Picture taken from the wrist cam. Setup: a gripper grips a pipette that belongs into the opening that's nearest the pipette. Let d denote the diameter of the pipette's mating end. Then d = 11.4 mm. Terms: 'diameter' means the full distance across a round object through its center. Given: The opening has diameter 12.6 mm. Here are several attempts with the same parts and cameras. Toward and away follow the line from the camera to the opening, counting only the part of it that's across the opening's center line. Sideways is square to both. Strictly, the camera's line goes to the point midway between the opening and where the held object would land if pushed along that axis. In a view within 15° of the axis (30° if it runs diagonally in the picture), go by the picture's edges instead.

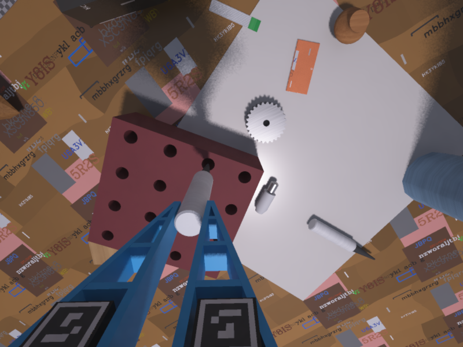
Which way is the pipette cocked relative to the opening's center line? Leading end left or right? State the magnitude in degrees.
0°
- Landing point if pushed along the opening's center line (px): (208, 164)
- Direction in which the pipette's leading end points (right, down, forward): [0.00, -0.33, 0.94]
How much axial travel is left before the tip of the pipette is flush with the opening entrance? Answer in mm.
Can't tell exactly at this size: about 0 to 13 mm. A closer look would settle it.

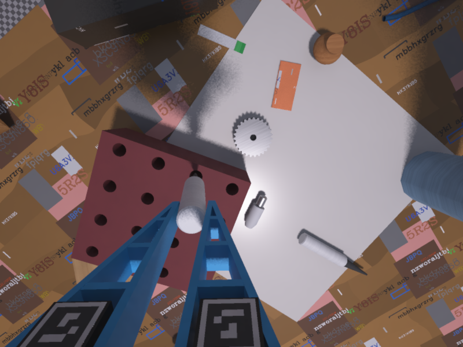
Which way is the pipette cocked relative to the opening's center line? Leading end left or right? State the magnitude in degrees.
Left, 5°
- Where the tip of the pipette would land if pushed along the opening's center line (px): (195, 173)
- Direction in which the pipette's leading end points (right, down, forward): [-0.13, -0.23, 0.97]
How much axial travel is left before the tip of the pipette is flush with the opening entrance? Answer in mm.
Can't tell exactly at this size: about 0 to 13 mm. A closer look would settle it.

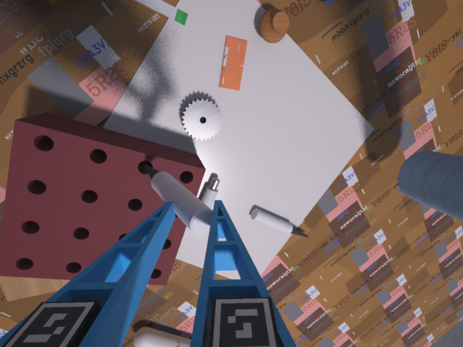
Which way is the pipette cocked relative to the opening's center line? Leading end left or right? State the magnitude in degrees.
Left, 18°
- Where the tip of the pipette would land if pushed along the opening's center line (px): (145, 165)
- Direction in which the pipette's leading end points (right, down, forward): [-0.58, -0.31, 0.76]
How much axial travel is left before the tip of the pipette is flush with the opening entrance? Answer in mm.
Can't tell exactly at this size: about 0 to 11 mm. A closer look would settle it.

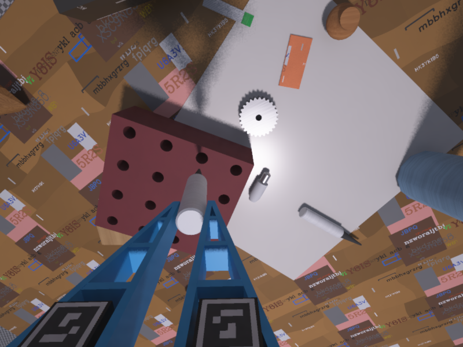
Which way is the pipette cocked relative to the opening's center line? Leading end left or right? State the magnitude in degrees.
Left, 3°
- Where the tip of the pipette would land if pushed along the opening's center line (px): (202, 162)
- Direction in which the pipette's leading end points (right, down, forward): [-0.09, -0.27, 0.96]
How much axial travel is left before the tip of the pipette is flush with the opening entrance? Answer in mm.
Can't tell exactly at this size: about 7 to 32 mm. A closer look would settle it.

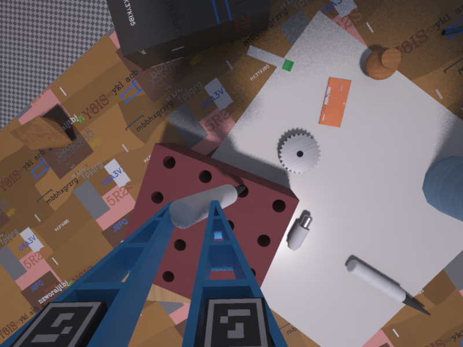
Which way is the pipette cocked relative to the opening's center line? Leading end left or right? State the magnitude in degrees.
Right, 16°
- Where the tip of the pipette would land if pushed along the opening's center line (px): (244, 187)
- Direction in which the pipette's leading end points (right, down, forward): [0.37, -0.08, 0.92]
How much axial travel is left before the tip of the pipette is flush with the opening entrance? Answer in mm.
Can't tell exactly from nearly end-on: about 0 to 11 mm. A look from the side would settle it.

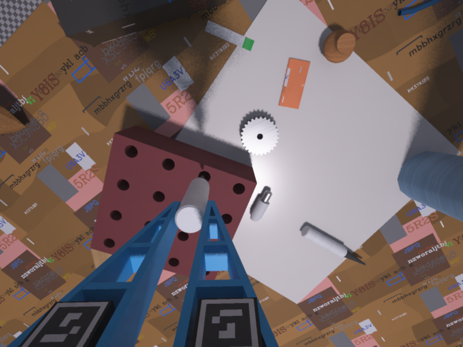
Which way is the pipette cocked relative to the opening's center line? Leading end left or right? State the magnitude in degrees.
Left, 1°
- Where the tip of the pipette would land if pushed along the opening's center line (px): (203, 172)
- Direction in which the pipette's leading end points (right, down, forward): [-0.06, -0.20, 0.98]
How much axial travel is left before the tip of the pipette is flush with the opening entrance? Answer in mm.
Can't tell exactly at this size: about 0 to 23 mm. A closer look would settle it.

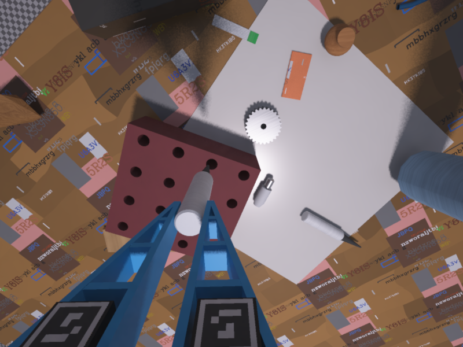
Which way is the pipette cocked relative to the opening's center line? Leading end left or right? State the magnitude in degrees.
Right, 1°
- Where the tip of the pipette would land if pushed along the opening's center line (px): (210, 156)
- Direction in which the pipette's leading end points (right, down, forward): [0.00, -0.32, 0.95]
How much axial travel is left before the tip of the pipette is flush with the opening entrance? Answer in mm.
Can't tell exactly at this size: about 16 to 43 mm. A closer look would settle it.
